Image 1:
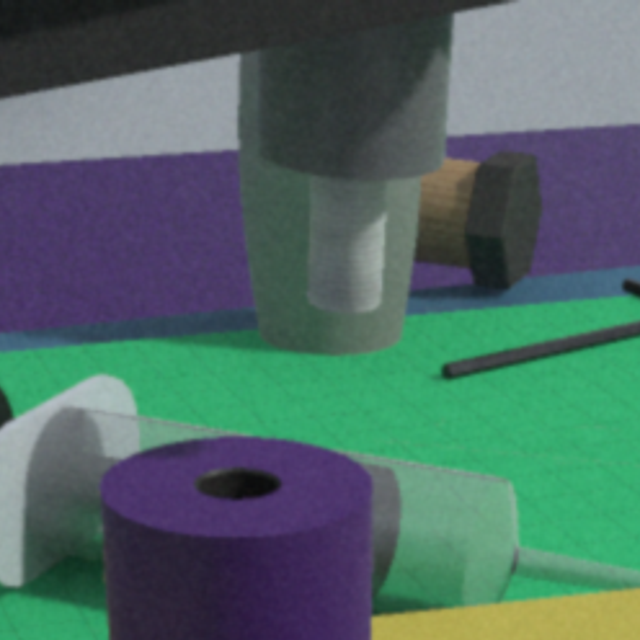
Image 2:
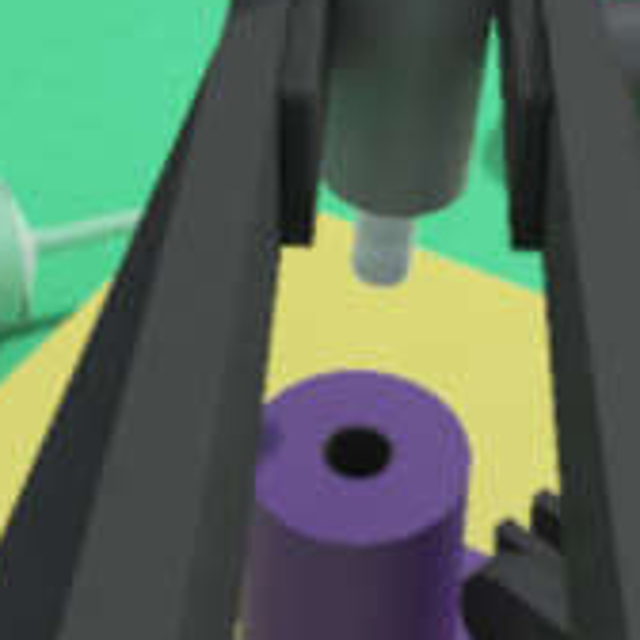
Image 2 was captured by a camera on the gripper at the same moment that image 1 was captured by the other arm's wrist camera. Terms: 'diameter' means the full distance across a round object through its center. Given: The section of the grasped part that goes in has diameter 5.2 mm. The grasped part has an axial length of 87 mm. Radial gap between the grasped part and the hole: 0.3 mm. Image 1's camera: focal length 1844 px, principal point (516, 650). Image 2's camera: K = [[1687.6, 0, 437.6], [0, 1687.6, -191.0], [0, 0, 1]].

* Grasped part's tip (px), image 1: (344, 301)
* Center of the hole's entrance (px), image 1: (237, 483)
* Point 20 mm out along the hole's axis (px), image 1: (231, 203)
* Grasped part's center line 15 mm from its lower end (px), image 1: (353, 87)
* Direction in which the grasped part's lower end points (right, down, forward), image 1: [-0.09, 0.87, 0.49]
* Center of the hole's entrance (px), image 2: (357, 451)
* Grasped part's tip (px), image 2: (380, 268)
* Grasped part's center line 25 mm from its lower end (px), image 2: (412, 22)
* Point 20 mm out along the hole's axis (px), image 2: (367, 262)
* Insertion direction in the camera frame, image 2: [-0.06, 0.91, 0.41]
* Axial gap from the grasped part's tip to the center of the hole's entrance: 12.0 mm
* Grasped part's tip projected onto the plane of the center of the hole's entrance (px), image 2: (374, 375)
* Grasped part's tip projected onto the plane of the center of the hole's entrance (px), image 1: (343, 459)
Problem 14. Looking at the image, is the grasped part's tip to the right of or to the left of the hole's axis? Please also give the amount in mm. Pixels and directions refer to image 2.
Right, 1.1 mm
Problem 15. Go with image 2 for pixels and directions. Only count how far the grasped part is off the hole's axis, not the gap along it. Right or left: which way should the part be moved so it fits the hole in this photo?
left
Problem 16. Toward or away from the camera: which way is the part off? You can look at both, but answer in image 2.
Away from the camera
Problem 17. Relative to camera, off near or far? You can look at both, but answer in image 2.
Far
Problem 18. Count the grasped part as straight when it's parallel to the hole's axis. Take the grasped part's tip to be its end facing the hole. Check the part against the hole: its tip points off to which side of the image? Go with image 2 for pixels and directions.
Left
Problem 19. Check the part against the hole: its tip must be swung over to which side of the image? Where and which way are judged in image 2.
Right
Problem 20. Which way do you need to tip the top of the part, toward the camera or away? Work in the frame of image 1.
away
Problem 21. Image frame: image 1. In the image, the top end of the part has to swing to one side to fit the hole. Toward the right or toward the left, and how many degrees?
Toward the left, 2°
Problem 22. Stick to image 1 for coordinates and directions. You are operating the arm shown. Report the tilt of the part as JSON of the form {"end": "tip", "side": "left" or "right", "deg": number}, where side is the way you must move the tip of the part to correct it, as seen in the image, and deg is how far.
{"end": "tip", "side": "right", "deg": 2}
